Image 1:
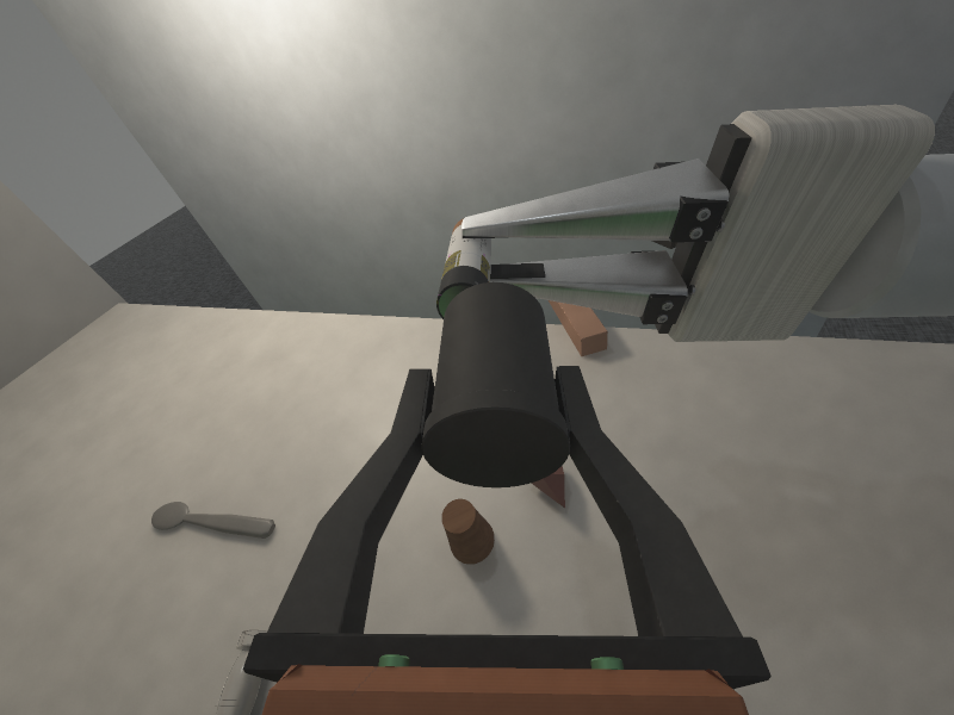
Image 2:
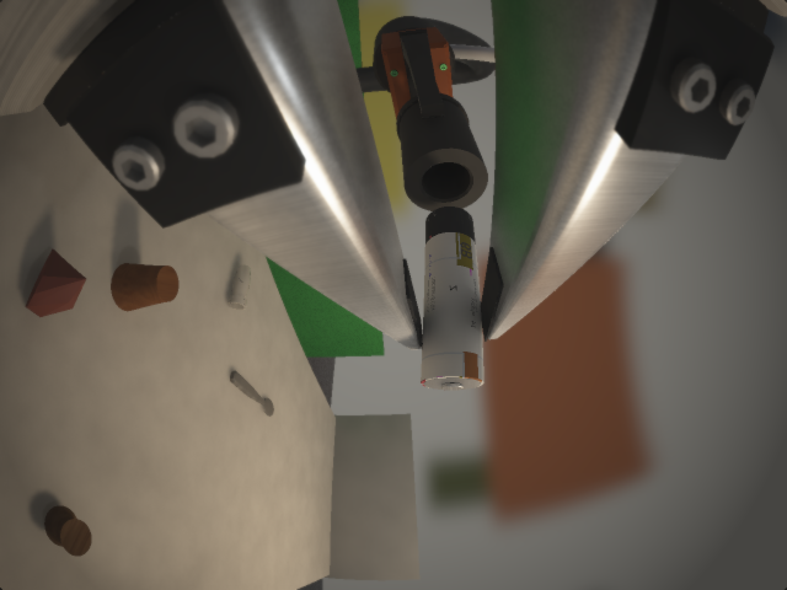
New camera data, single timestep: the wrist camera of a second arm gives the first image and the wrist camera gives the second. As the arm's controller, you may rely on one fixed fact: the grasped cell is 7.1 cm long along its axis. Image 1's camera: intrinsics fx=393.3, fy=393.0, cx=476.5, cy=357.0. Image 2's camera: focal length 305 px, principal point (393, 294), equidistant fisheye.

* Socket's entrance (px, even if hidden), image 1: (494, 324)
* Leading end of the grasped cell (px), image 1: (462, 306)
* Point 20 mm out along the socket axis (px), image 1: (493, 292)
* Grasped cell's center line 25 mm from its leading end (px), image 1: (466, 276)
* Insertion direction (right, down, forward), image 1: [-0.02, 0.71, -0.70]
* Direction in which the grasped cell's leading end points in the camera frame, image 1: [-0.04, 0.63, -0.77]
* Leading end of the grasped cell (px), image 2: (449, 222)
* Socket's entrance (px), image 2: (446, 183)
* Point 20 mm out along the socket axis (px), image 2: (453, 215)
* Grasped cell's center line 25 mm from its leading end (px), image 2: (451, 269)
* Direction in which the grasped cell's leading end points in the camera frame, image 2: [0.07, -0.87, 0.48]
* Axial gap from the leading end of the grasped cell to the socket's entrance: 12.4 mm
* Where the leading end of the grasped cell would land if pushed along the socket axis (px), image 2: (445, 203)
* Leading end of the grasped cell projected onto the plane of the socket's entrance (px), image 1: (461, 327)
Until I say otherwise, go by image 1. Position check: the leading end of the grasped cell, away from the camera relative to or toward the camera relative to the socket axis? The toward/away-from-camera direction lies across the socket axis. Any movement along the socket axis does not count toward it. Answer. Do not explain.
Away
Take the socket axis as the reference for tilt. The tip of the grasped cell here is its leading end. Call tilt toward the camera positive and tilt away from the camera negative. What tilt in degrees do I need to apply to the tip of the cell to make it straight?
-6°
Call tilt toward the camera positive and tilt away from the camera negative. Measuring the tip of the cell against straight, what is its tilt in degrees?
+6°
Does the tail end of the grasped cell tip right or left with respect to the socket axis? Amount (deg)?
1° right
